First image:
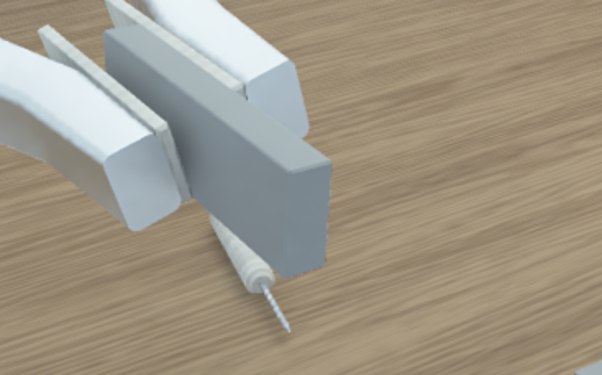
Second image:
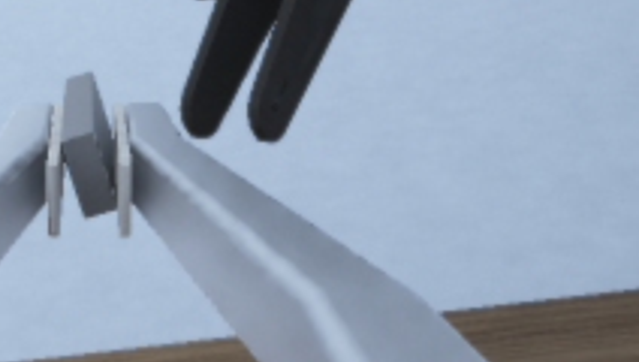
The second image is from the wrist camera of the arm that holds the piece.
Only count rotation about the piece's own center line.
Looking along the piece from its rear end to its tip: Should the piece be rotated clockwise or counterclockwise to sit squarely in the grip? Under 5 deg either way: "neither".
Clockwise
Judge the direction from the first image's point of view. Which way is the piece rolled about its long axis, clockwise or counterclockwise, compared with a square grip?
Clockwise
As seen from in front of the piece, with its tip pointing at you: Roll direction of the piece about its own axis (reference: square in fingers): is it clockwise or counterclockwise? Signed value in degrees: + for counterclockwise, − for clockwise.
-17
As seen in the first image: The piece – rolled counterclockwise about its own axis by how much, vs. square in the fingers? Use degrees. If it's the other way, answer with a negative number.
-17
